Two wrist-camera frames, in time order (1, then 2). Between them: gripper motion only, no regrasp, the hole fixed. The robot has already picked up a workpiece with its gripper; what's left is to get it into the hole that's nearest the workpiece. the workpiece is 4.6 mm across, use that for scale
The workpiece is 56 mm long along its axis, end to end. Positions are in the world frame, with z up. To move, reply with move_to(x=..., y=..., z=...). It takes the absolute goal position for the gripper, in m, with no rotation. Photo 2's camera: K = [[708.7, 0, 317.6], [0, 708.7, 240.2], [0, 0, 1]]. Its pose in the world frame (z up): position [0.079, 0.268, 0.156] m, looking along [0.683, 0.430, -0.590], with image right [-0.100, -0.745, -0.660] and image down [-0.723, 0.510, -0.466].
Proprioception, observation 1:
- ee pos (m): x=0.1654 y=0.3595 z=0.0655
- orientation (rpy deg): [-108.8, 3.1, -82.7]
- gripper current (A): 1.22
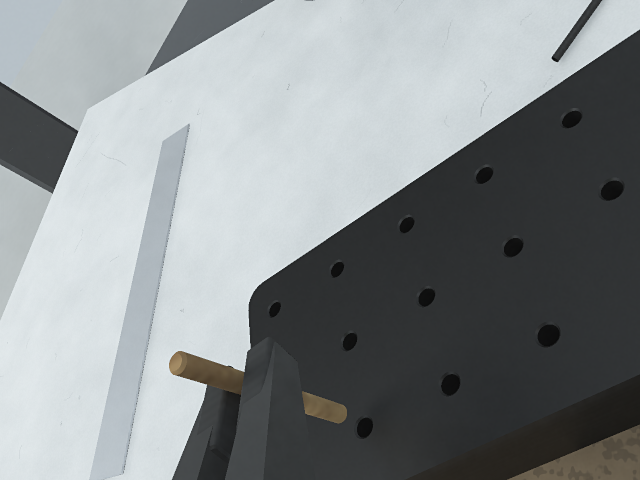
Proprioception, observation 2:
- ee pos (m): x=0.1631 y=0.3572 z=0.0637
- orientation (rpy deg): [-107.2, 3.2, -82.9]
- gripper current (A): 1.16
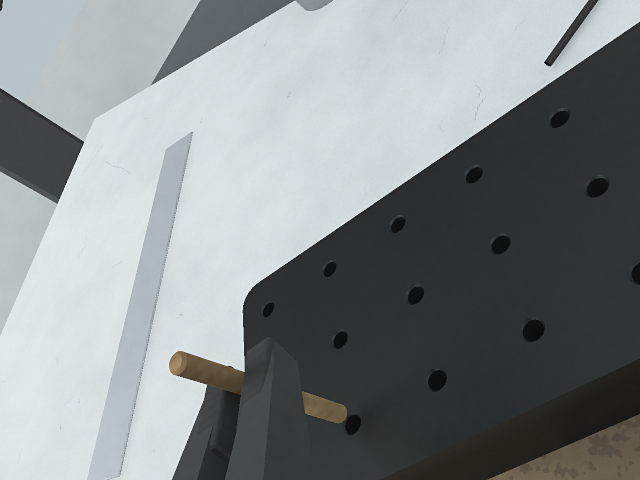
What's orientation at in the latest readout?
[-107.2, 3.2, -82.9]

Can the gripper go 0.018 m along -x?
move_to(x=0.1451, y=0.3572, z=0.0637)

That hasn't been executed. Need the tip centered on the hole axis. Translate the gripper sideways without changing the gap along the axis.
move_to(x=0.1624, y=0.3577, z=0.0637)

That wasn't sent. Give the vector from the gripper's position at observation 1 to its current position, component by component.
x=-0.0023 y=-0.0023 z=-0.0018
